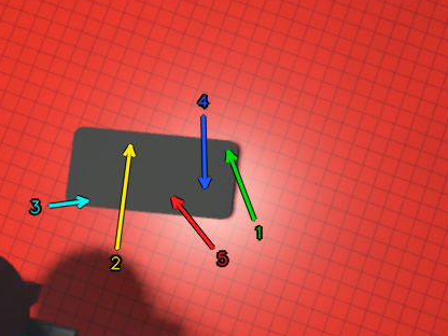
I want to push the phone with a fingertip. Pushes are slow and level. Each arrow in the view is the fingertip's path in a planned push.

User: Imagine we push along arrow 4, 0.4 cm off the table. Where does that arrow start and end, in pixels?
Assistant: From (203, 116) to (205, 186)

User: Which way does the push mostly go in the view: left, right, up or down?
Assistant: down

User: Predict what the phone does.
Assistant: It slides, and turns clockwise by about 30° (seen from above).
